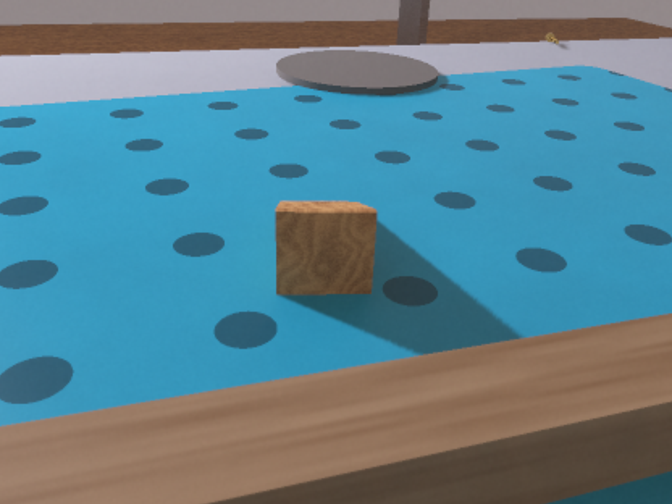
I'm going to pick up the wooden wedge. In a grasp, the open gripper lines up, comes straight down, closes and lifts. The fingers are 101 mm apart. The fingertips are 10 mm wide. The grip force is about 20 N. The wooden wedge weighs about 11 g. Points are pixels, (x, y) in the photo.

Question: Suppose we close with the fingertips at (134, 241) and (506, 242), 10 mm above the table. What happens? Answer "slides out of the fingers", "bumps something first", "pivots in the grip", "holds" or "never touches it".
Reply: holds
